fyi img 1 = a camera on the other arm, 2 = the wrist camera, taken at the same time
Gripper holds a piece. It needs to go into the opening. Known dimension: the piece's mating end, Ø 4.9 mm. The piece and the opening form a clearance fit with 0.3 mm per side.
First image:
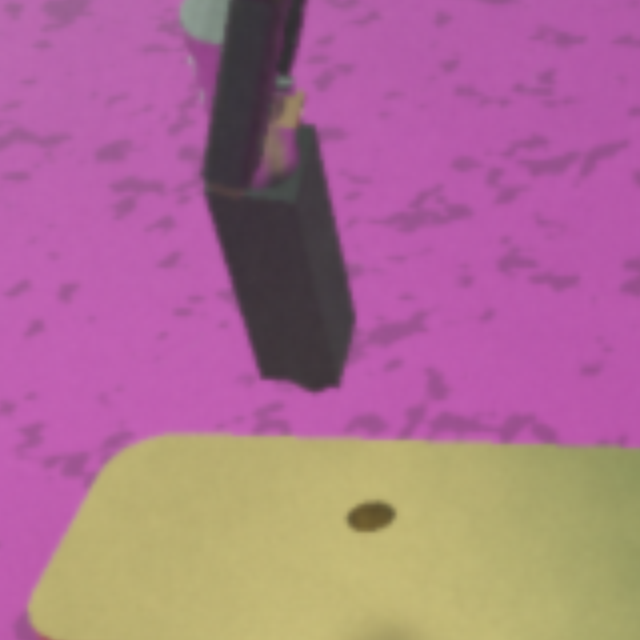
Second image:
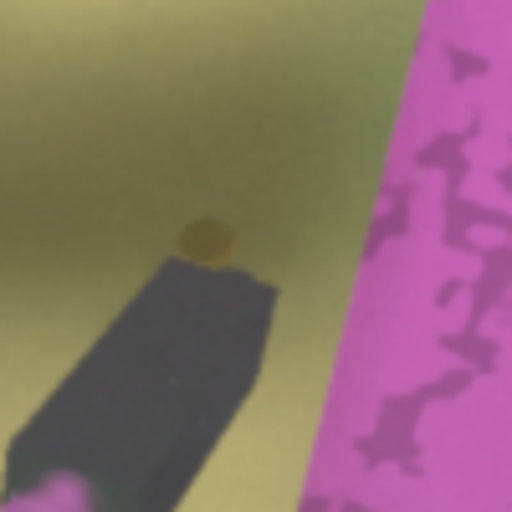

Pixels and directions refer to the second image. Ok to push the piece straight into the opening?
Not yet. Swing the piece's tail end 22° right, pivoting on its tip. Move the piece 1.3 mm left and 2.3 mm away from the camera. Then push it straight in.

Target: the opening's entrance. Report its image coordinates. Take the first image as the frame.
(371, 516)

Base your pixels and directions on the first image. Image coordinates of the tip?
(316, 376)

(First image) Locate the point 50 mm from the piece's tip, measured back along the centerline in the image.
(230, 43)

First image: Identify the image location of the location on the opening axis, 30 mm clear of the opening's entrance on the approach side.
(319, 289)

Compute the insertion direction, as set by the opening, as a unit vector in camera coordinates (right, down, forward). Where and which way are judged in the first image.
[0.06, 0.73, 0.68]

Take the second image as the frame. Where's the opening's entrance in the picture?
(207, 247)

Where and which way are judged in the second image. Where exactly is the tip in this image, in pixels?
(233, 292)

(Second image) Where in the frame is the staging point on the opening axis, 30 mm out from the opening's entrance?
(237, 375)

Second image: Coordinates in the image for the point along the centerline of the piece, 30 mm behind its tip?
(97, 476)

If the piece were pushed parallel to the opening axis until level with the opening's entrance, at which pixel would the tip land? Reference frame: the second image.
(215, 220)

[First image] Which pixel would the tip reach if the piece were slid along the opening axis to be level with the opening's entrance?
(349, 514)
